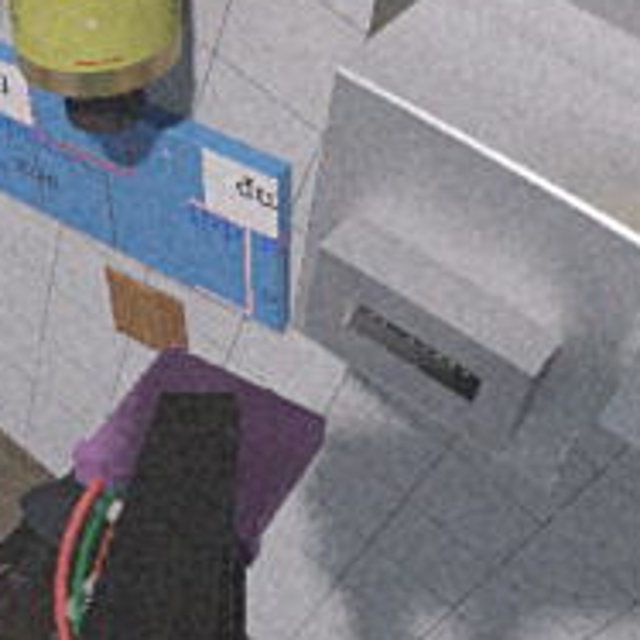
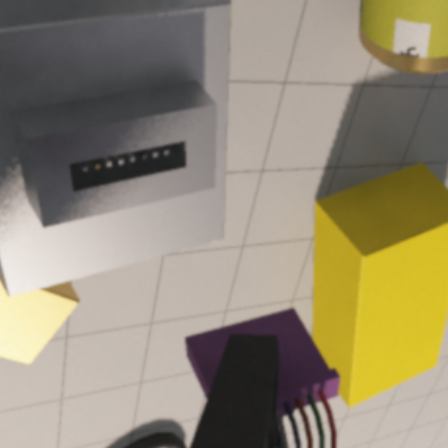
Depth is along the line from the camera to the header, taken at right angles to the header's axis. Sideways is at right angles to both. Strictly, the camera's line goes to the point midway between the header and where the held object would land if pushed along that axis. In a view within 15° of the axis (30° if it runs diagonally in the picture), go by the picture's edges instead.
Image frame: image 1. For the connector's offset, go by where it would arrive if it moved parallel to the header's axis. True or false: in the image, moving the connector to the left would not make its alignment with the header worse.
False

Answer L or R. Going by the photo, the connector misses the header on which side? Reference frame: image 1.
L

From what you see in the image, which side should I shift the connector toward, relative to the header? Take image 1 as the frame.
The right

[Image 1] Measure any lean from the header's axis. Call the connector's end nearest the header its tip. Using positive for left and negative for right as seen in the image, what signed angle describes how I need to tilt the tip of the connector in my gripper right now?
-6°

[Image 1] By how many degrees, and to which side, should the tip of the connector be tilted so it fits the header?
6° to the right

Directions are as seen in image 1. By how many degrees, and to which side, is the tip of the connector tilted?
6° to the left

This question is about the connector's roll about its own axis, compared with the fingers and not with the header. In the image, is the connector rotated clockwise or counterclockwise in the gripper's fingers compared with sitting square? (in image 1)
clockwise

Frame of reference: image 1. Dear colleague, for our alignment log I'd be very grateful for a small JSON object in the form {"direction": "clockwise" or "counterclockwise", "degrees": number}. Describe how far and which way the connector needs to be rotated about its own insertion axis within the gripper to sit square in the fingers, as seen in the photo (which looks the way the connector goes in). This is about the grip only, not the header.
{"direction": "counterclockwise", "degrees": 5}

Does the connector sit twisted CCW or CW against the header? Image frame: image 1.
It sits twisted 4° CCW.

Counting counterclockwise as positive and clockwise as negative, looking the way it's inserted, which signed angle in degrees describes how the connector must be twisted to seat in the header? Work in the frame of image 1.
-4°

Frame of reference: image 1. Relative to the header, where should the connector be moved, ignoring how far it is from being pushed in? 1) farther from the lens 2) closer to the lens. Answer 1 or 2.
1
